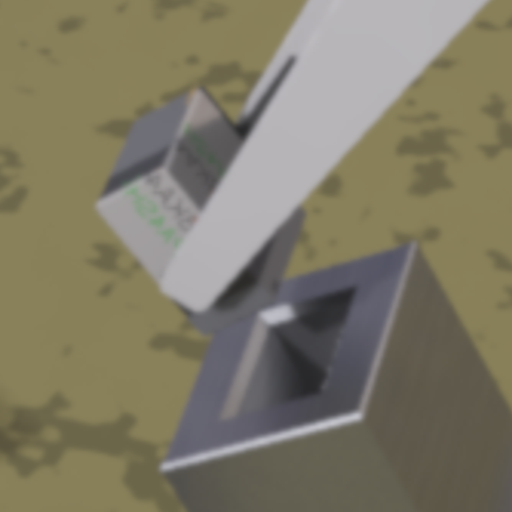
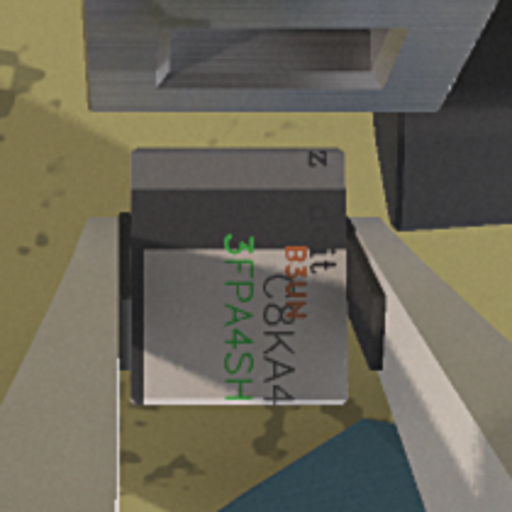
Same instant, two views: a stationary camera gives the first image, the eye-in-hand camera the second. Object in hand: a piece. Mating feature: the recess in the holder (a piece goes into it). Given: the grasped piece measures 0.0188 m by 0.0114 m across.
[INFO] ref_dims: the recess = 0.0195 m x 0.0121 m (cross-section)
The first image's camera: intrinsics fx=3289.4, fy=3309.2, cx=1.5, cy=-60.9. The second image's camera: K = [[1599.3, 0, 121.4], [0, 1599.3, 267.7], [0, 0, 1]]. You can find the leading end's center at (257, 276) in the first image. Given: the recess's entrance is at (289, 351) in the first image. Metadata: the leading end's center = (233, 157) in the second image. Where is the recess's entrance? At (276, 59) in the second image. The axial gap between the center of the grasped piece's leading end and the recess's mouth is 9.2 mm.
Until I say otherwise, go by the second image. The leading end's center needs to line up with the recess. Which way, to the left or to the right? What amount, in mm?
4.1 mm right

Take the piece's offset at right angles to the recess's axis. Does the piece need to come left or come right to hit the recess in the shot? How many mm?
Right, 4.1 mm

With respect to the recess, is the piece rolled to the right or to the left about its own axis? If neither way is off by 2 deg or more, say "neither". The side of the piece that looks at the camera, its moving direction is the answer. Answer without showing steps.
neither

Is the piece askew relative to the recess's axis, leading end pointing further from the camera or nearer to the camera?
nearer

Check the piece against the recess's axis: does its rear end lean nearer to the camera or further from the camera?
further
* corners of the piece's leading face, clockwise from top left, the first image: (241, 251), (305, 219), (274, 303), (209, 335)
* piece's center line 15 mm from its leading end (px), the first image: (185, 188)
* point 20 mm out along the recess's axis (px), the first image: (215, 226)
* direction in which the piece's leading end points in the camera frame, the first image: [0.62, 0.75, 0.25]
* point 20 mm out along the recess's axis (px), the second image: (281, 269)
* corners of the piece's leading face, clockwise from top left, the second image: (136, 147), (338, 148), (323, 165), (135, 165)
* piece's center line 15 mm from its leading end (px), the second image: (234, 320)
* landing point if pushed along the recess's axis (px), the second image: (231, 63)
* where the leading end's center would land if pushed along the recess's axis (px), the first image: (291, 333)
